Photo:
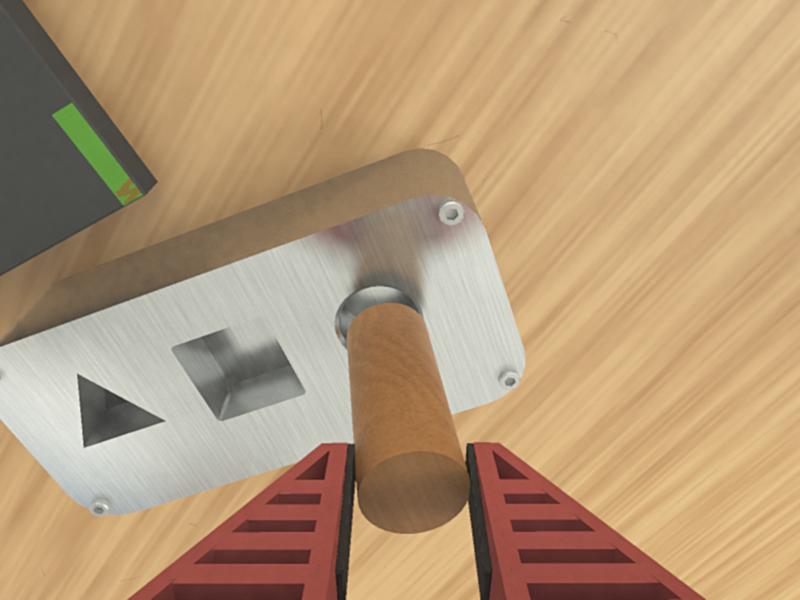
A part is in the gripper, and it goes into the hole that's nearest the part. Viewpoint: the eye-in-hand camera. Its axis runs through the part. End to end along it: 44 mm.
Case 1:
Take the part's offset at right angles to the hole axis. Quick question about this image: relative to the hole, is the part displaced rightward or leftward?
It's displaced rightward.

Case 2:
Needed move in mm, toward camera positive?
-1.1 mm

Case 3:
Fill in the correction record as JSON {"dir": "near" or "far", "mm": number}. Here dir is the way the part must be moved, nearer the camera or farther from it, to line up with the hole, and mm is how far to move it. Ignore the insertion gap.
{"dir": "far", "mm": 1.1}

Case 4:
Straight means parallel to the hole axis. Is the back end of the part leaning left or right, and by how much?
Right, 4°
